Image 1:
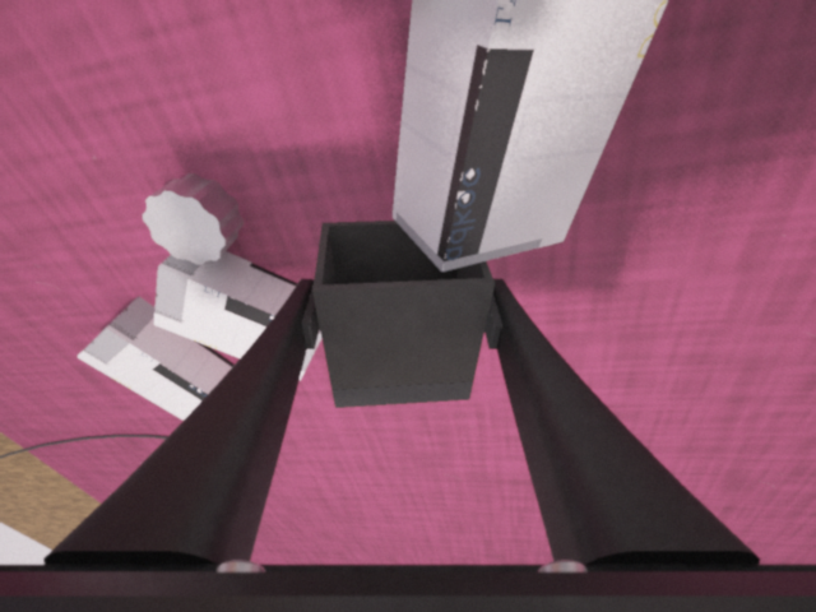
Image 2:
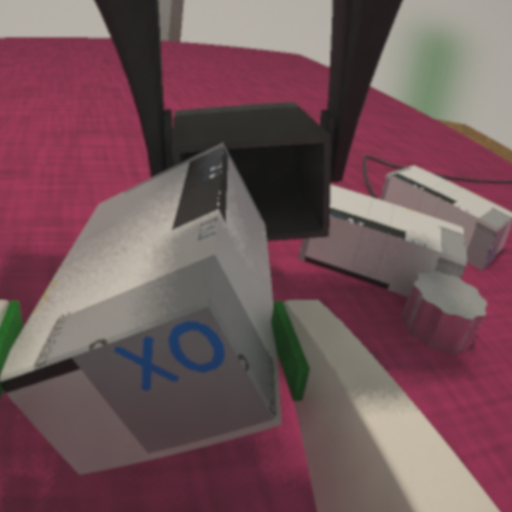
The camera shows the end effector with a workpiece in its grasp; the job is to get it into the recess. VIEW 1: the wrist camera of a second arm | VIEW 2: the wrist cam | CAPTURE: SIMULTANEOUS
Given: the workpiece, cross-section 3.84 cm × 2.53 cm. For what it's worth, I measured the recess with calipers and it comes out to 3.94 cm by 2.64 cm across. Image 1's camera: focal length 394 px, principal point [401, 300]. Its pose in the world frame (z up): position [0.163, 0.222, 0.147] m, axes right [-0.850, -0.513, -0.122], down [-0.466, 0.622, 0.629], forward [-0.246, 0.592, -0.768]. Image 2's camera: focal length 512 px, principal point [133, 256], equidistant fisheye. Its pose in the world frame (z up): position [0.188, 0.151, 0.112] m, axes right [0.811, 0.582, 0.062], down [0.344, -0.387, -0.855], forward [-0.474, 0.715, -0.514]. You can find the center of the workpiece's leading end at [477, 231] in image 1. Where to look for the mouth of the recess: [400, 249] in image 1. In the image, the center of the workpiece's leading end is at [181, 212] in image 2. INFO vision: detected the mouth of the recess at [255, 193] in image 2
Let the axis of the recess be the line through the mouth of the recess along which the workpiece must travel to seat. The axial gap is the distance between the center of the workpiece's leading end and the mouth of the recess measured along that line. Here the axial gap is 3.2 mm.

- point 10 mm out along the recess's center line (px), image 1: [400, 216]
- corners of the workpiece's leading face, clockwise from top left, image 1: [394, 219], [503, 200], [559, 242], [442, 271]
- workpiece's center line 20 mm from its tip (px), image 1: [496, 157]
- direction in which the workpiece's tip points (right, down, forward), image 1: [-0.10, 0.74, 0.66]
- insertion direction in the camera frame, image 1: [-0.01, 0.74, 0.67]
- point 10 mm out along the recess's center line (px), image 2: [260, 206]
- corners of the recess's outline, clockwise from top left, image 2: [179, 153], [324, 142], [323, 231], [188, 241]
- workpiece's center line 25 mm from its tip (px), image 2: [170, 256]
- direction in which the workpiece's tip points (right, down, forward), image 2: [0.18, -0.47, 0.86]
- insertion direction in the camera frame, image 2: [0.09, -0.46, 0.88]
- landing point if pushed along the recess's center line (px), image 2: [181, 208]
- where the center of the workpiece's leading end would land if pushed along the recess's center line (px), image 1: [475, 241]
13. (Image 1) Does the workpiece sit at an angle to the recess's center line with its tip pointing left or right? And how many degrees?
5° left
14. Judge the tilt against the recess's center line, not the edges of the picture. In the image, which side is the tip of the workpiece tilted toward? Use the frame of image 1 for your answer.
Left
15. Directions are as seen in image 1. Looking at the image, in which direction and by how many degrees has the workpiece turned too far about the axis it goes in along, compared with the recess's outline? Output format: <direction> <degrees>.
counterclockwise 23
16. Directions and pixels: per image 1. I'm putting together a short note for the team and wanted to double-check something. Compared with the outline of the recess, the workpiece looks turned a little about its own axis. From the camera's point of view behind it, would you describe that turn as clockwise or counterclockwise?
Counterclockwise
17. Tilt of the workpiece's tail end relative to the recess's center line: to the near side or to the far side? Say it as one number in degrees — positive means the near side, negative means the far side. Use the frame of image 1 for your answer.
-1
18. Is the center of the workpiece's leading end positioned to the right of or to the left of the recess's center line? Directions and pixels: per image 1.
right
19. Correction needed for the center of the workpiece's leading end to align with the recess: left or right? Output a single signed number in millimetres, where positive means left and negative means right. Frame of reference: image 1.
20
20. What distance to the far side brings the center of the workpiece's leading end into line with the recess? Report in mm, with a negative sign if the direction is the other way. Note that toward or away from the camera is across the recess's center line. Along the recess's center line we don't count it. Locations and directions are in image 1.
-7
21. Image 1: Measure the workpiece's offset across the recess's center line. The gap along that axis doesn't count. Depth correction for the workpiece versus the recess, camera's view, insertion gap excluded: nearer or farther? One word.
nearer
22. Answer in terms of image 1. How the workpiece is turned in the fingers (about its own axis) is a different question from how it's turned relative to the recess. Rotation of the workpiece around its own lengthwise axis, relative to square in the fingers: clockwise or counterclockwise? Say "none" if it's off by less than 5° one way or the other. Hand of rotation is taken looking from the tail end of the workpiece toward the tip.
counterclockwise
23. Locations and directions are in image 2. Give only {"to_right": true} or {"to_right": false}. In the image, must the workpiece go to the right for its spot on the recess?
{"to_right": true}
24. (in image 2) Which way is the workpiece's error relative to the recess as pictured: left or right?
Left
